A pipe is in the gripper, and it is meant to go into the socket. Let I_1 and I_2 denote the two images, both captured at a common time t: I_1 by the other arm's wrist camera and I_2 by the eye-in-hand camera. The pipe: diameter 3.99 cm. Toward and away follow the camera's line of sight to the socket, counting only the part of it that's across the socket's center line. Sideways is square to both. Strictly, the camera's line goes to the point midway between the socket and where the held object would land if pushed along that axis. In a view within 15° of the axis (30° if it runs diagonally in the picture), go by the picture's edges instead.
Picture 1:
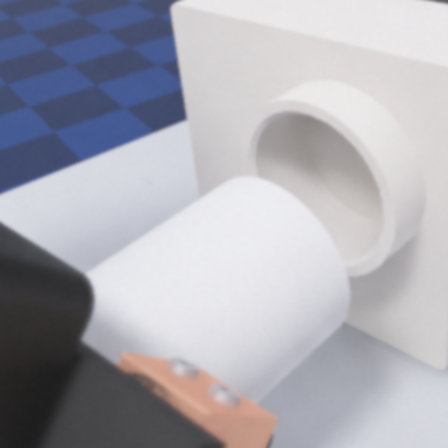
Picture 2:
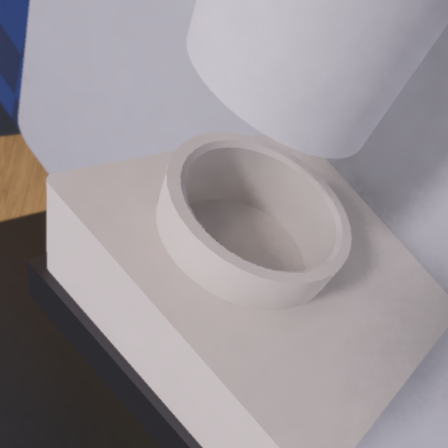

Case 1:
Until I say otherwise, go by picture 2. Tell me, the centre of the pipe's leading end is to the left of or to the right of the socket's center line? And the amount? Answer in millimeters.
8.4 mm left
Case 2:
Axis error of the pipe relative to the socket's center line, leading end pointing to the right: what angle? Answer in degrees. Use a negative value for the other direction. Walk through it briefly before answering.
Leading end at (285, 88)
10 mm back along its center line: (306, 43)
If it were straight, that would be at (306, 43)
The difference has a component of 0.3 px to the right
At about 5.6 px/mm, that's 0.3 / 5.6 = 0.1 mm
Its rear end leans asin(0.1 / 10) = 1° that way, so its leading end points to the left
So: -1
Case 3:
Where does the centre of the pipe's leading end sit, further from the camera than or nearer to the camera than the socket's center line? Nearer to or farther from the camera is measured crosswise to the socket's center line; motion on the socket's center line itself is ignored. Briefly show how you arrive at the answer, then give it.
Picture 2: leading end at (285, 88), socket at (270, 203)
Picture 1: leading end at (276, 258), socket at (312, 191)
Let g be the gap along the axis, d the offset away from picture 2's camera, and s the offset to the right in picture 2
s ≈ -8.4 mm
In picture 2 it looks 22.5 mm out along the axis: 0.77 g + 0.64 d + 0.03 s = 22.5
In picture 1 it looks 7.4 mm across the axis (down is positive): 0.97 d - 0.25 s = 7.4
Solving: g = 25.0 mm, d = 5.5 mm
So: Further
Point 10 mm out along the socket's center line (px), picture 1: (286, 209)
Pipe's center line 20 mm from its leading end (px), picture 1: (212, 308)
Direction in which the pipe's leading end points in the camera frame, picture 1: [0.67, -0.44, 0.59]
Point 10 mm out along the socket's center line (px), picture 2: (286, 174)
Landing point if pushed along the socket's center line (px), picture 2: (246, 173)
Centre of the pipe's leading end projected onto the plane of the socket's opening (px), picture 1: (345, 206)
